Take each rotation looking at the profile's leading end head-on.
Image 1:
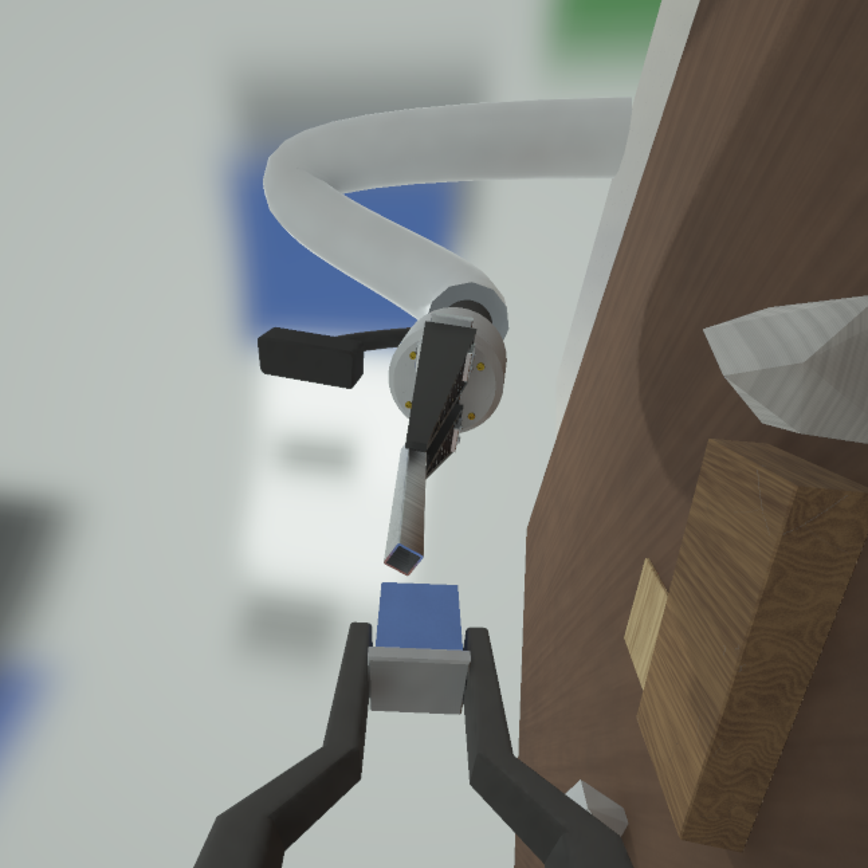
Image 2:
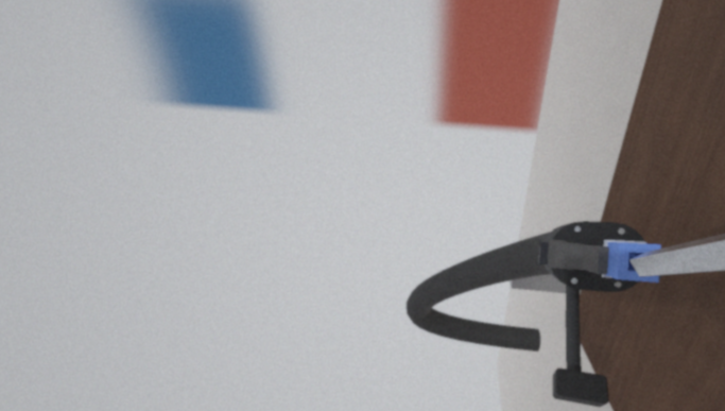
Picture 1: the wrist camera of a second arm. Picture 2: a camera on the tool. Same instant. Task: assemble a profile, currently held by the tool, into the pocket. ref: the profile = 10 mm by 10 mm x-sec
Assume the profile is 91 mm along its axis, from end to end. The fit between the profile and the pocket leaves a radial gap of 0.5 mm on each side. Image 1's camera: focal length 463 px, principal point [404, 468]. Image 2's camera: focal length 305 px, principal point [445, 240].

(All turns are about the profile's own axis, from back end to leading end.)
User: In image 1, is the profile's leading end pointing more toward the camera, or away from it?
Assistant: toward
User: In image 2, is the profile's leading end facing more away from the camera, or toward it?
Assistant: away
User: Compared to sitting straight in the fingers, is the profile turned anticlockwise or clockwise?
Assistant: clockwise
